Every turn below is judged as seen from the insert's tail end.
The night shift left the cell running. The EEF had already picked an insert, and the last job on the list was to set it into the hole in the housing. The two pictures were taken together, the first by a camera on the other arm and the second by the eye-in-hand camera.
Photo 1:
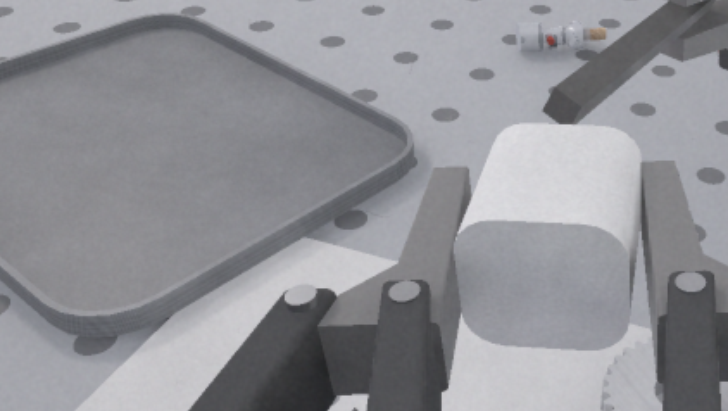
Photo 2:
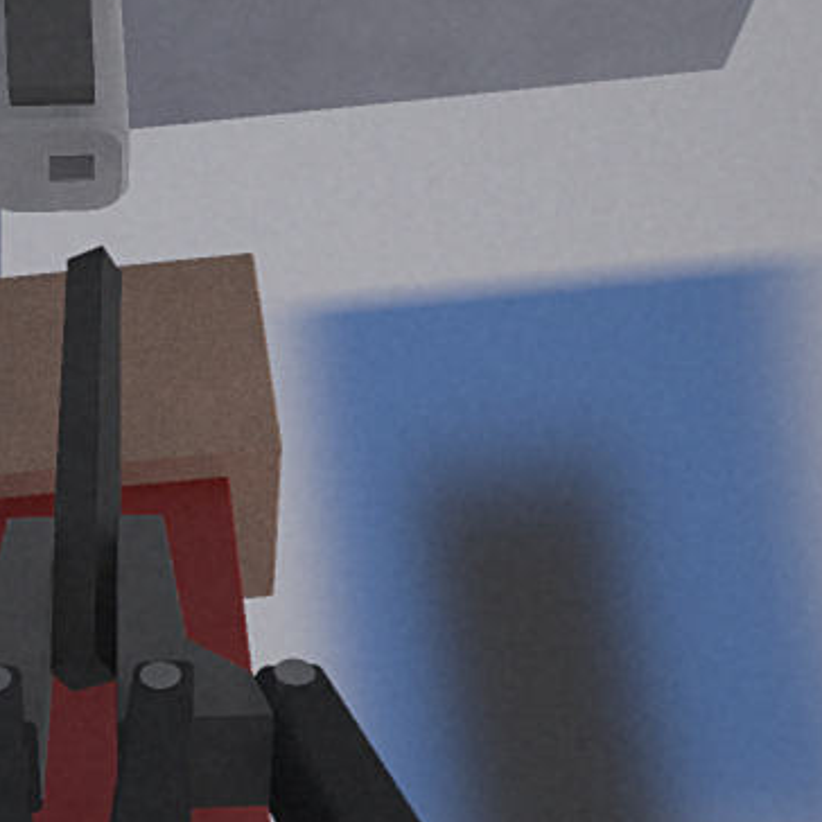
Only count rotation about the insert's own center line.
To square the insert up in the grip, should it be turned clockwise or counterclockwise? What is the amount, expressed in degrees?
clockwise, 26°

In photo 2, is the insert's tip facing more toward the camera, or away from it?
away

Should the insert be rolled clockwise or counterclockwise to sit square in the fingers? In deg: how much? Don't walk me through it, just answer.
clockwise, 26°
